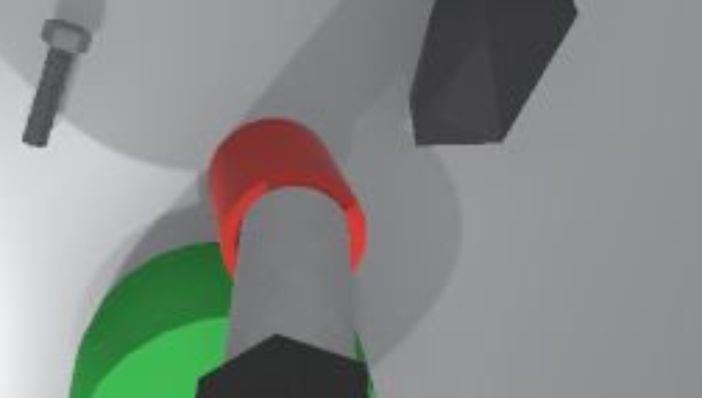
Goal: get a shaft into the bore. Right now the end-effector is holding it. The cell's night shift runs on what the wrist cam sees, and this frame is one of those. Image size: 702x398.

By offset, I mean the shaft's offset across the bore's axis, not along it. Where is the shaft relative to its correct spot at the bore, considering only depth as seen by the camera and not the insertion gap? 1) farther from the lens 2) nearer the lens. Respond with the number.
2

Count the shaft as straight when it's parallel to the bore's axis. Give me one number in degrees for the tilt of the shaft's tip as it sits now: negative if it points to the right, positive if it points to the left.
-12.8°

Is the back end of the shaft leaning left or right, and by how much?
Left, 12.8°

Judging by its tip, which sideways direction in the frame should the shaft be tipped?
Left

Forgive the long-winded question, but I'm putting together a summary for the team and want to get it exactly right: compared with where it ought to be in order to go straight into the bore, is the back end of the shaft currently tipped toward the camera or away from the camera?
Away

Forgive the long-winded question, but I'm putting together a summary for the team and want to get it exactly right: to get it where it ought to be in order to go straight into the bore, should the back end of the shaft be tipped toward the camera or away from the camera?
Toward
